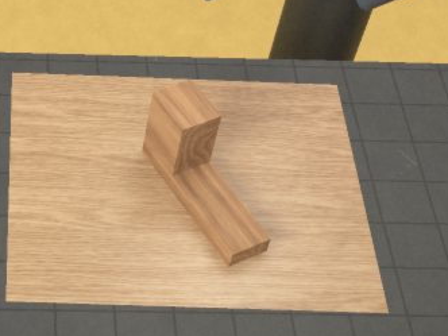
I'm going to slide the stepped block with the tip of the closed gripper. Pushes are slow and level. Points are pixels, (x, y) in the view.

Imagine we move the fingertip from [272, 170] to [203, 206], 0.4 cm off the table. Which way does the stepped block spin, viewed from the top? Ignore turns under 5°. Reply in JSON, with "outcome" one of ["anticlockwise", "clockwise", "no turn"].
{"outcome": "clockwise"}
